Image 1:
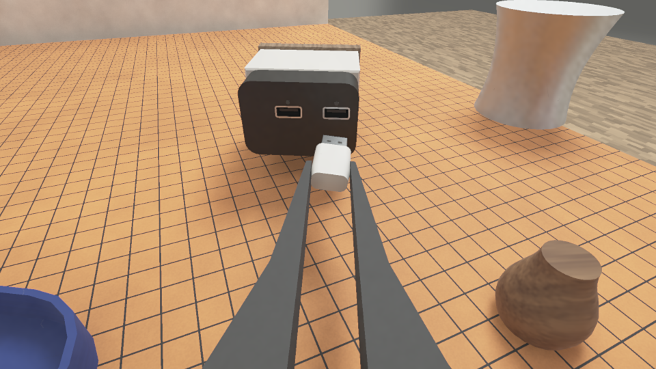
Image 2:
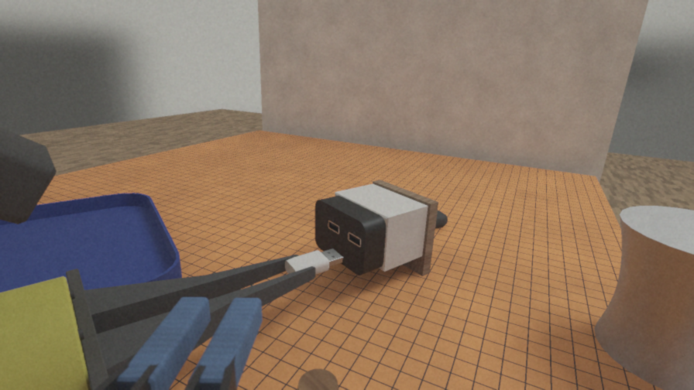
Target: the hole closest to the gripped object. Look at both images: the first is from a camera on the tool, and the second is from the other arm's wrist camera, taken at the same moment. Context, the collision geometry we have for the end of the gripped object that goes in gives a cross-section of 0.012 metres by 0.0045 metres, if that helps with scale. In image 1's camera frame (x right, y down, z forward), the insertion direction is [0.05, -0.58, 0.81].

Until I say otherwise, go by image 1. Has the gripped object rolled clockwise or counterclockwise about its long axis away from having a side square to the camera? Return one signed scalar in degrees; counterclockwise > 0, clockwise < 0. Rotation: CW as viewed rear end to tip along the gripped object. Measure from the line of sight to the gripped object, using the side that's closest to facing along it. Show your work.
Across its tip, its midline runs from [322, 138] to [346, 141]
Square to the camera, that would run from [322, 138] to [346, 141]
So it's rolled about 0°
Answer: 0
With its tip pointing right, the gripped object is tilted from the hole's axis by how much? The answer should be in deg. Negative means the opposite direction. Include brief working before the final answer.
Tip at [334, 140]
30 mm back along its center line: [330, 173]
If it were straight, that would be at [332, 173]
The difference has a component of 2.2 px left
At about 2.37 px/mm, that's 2.2 / 2.37 = 0.9 mm
Its rear end leans asin(0.9 / 30) = 2° that way, so its tip points right
Answer: 2
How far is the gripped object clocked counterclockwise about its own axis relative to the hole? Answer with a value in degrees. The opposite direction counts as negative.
-6
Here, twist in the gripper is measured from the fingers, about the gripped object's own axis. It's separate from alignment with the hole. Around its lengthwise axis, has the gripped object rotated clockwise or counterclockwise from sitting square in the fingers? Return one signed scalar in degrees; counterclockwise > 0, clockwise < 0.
-6
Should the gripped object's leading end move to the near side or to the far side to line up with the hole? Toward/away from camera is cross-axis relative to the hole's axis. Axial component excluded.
near side
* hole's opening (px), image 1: [336, 113]
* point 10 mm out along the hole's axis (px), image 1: [335, 121]
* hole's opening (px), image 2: [354, 239]
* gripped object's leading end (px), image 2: [337, 255]
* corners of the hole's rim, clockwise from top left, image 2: [349, 232], [360, 239], [360, 246], [348, 239]
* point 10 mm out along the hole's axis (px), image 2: [343, 243]
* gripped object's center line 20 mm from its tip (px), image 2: [312, 263]
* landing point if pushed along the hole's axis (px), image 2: [353, 249]
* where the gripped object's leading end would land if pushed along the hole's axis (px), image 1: [335, 127]
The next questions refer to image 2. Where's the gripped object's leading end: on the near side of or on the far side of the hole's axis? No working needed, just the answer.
far side
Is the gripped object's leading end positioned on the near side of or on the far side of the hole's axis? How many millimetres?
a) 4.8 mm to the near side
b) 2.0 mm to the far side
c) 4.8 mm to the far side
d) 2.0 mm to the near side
c
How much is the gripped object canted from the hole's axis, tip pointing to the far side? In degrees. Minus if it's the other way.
-1
